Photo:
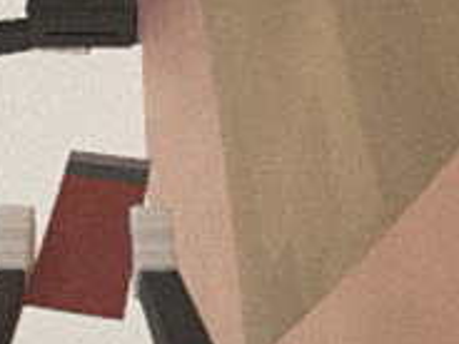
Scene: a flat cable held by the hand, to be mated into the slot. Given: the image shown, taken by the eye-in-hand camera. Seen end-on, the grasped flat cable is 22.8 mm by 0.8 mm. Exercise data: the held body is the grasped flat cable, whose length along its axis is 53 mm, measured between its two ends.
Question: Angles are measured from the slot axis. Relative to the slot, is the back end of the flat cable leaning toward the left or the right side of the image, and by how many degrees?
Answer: Toward the left side, 11 degrees
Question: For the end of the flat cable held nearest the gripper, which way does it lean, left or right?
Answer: left
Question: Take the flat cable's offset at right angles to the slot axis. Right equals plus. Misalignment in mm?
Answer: 8.0 mm
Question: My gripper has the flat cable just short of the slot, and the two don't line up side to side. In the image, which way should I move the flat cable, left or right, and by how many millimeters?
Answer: Left, 8.0 mm
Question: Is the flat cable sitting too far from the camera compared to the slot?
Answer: Yes
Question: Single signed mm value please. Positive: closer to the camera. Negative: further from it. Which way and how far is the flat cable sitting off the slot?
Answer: -14.0
